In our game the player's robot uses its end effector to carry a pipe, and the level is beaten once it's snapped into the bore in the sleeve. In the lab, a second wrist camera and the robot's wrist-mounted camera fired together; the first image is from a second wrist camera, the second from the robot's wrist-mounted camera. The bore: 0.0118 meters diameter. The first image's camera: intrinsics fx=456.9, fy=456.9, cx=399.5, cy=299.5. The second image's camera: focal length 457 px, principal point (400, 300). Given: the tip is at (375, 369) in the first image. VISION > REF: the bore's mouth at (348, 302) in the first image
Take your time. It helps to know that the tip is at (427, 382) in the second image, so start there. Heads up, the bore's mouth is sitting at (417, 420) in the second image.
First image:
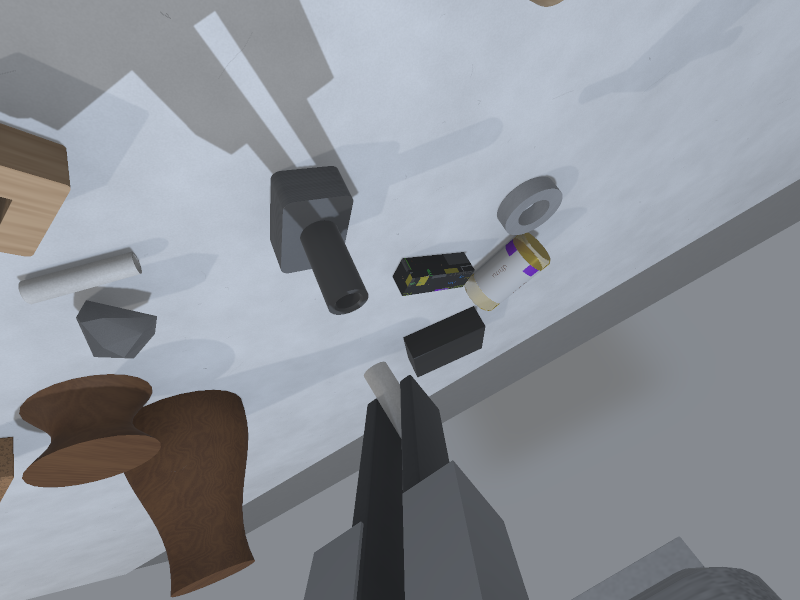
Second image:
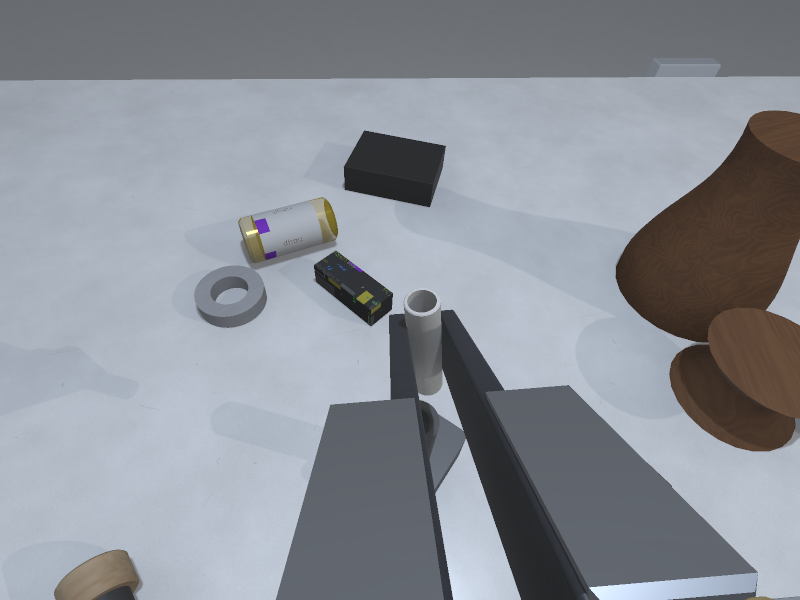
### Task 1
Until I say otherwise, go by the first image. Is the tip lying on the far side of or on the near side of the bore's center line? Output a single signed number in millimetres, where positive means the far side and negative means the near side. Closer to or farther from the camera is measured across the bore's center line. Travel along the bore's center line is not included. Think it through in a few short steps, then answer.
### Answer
The first image: tip at (375, 369), bore at (348, 302)
The second image: tip at (427, 382), bore at (417, 420)
Let g be the gap along the axis, d the offset away from the first image's camera, and s the offset to the right in the first image
s ≈ -1.1 mm
In the first image it looks 29.7 mm out along the axis: 0.87 g + 0.49 d = 29.7
In the second image it looks 13.9 mm out along the axis: 0.41 g + 0.91 d + 0.04 s = 13.9
Solving: g = 34.2 mm, d = -0.1 mm
=> -0.1

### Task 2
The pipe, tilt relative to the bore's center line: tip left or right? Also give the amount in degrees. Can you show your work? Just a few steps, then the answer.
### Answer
Tip at (375, 369)
10 mm back along its center line: (387, 389)
If it were straight, that would be at (384, 391)
The difference has a component of 3.5 px right
At about 2.5 px/mm, that's 3.5 / 2.5 = 1.4 mm
Its back end leans asin(1.4 / 10) = 8° that way, so its tip points left
=> 8° left

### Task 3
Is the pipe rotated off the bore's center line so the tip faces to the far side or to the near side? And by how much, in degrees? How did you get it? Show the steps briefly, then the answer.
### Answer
If it were straight, the pipe would be seen about 70° from end-on
It's seen about 70° from end-on
Its back end leans 70 - 70 = 0°
=> 0°
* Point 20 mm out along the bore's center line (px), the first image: (365, 340)
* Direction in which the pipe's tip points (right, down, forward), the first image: [-0.52, -0.74, 0.43]
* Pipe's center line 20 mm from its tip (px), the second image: (425, 351)
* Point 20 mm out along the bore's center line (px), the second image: (421, 398)
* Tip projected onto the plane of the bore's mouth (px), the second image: (419, 421)
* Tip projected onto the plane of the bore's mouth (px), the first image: (346, 303)

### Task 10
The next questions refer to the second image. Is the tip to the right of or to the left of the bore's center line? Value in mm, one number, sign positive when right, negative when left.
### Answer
1.1

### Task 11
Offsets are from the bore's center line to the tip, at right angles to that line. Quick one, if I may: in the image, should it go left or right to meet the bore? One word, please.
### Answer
left
